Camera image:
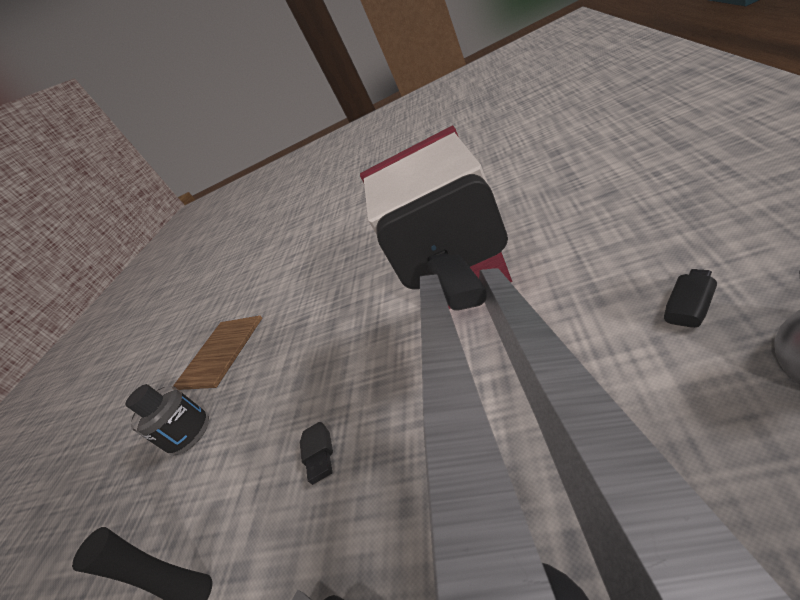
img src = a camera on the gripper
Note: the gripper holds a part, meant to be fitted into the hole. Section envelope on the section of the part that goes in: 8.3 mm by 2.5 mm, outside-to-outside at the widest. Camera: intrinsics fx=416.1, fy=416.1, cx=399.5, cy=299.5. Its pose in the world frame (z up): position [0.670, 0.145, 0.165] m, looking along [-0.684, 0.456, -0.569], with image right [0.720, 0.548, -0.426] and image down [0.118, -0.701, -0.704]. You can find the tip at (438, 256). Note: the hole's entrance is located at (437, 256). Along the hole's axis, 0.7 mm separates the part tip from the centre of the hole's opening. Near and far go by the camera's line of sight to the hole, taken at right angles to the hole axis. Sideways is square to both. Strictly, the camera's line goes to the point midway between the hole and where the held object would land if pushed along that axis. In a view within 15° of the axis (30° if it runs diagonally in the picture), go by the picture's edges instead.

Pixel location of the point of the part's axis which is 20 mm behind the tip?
(455, 281)

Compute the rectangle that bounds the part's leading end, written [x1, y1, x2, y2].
[428, 253, 447, 260]

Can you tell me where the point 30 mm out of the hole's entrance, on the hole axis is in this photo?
(453, 298)

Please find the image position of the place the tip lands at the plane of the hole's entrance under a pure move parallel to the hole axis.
(437, 256)

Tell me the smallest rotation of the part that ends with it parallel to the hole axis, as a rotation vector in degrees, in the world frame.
[-1, -1, -9]

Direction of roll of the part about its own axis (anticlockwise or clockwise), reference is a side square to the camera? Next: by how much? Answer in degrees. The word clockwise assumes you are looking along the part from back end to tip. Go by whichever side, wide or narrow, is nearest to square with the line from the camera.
30° clockwise

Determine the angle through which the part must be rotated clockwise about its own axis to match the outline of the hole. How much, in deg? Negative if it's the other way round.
-22

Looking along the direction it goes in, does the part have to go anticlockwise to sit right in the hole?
Yes

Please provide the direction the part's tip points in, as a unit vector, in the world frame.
[-0.79, 0.61, 0.03]

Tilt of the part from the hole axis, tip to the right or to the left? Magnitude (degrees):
9° left

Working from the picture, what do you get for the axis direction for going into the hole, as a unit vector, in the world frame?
[-0.70, 0.72, 0.00]
